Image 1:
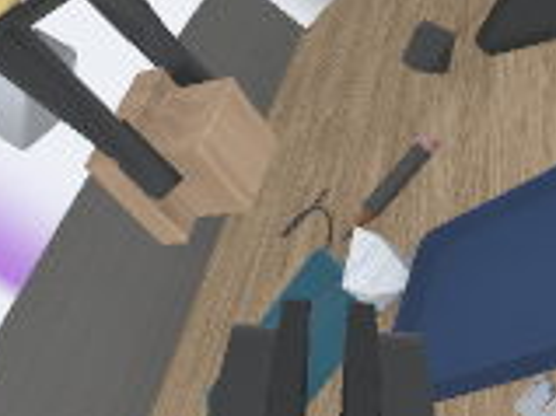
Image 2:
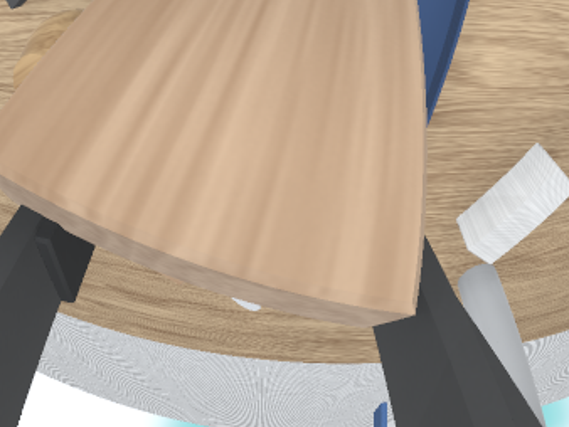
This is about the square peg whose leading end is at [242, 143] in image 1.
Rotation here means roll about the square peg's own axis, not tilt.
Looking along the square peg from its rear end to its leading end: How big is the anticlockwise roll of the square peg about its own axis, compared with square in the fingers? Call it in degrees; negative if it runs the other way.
-16
